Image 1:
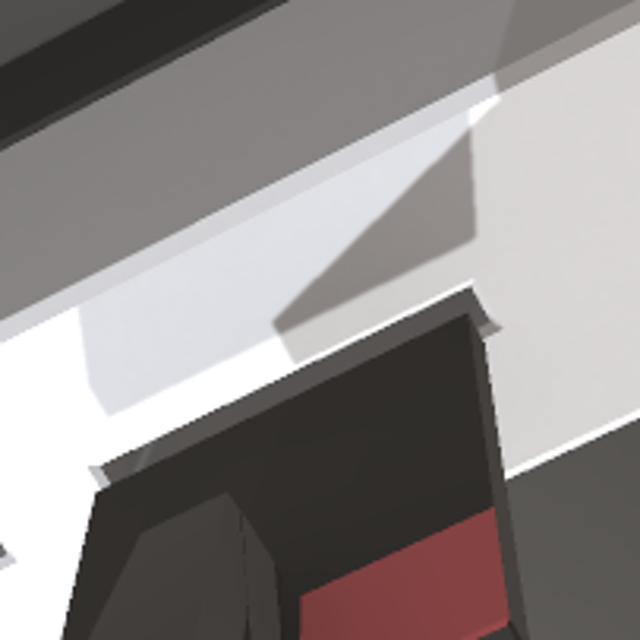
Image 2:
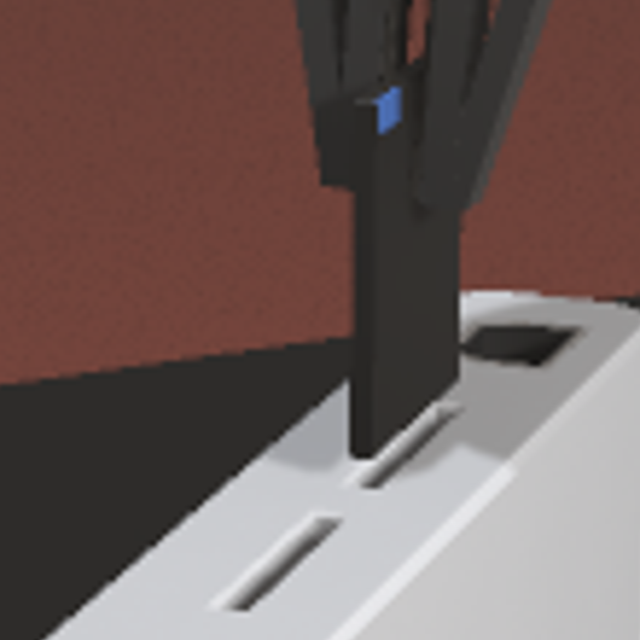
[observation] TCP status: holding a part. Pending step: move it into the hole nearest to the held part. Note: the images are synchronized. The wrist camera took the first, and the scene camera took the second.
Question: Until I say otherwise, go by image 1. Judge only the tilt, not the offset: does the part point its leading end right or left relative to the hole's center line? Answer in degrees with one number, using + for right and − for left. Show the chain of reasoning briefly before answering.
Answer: Leading end at x=287, y=417
10 mm back along its center line: x=281, y=502
If it were straight, that would be at x=281, y=502
The difference has a component of 0.1 px right
At about 19.13 px/mm, that's 0.1 / 19.13 = 0.0 mm
Its tail end leans asin(0.0 / 10) = 0° that way
Final answer: 0

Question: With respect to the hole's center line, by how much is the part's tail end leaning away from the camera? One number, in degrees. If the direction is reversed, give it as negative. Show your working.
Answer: If it were straight, the part would be seen about 26° from end-on
It's seen about 26° from end-on
Its tail end leans 26 - 26 = 0°
Final answer: 0
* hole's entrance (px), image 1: x=291, y=398
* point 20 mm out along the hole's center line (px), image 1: x=281, y=578
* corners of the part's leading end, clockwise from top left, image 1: x=95, y=490, x=467, y=310, x=484, y=341, x=113, y=519
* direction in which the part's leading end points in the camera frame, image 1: [0.04, -0.30, 0.95]
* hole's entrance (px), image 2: x=406, y=443
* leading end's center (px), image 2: x=405, y=420
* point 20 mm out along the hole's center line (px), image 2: x=409, y=226
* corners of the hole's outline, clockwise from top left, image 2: x=347, y=483, x=435, y=402, x=462, y=405, x=374, y=486
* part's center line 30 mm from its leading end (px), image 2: x=410, y=91
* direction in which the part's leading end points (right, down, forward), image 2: [-0.02, 0.97, 0.24]
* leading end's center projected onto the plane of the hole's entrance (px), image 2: x=404, y=444
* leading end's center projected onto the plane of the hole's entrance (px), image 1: x=288, y=400
